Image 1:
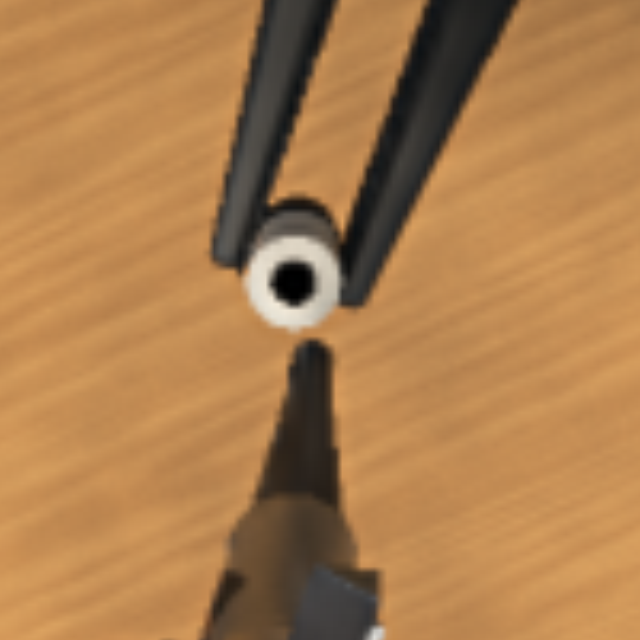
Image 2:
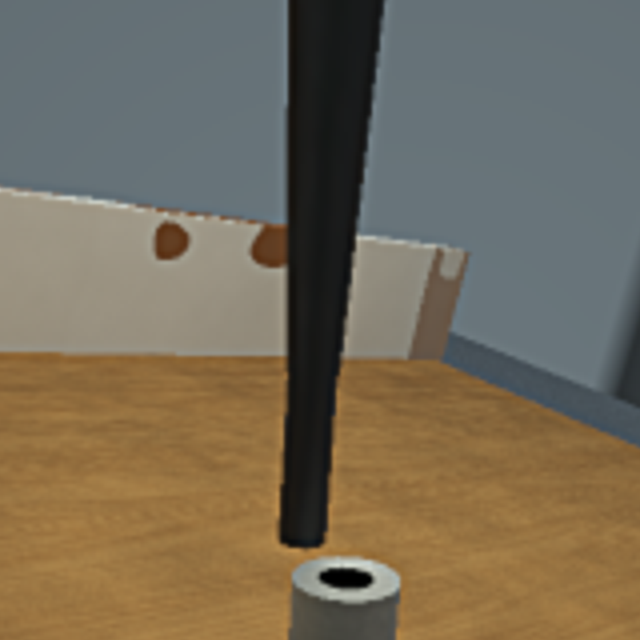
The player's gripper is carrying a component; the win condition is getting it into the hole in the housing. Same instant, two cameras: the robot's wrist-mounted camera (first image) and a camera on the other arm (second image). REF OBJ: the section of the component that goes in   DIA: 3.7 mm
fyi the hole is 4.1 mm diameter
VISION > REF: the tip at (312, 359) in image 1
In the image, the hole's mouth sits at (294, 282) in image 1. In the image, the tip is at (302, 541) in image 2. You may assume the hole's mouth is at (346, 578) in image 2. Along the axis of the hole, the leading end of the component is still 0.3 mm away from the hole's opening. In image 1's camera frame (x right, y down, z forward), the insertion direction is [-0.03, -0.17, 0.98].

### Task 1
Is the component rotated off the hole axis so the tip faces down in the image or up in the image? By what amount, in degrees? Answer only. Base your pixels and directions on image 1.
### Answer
Up, 4°
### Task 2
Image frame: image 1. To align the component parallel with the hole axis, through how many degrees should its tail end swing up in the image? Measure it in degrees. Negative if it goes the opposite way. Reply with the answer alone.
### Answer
4
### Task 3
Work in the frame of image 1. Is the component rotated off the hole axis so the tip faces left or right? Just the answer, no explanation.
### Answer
Right
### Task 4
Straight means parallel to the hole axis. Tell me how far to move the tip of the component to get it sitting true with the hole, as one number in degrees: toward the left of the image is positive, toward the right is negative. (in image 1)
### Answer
2°
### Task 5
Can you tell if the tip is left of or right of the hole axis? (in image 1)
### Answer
Right
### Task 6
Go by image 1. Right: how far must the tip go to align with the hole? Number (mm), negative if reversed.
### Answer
-1.5
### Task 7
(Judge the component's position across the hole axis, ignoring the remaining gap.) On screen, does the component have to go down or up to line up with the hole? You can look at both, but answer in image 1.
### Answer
Up
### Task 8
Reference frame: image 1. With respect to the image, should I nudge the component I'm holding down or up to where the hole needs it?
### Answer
up
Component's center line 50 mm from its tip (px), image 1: (285, 621)
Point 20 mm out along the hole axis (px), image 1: (289, 335)
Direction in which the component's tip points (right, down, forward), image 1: [-0.01, -0.24, 0.97]
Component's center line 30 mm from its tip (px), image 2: (327, 138)
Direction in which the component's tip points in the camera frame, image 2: [-0.08, 0.97, 0.24]
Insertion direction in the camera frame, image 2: [-0.08, 0.95, 0.31]
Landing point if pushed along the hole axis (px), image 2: (301, 545)
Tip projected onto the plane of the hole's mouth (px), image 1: (312, 359)
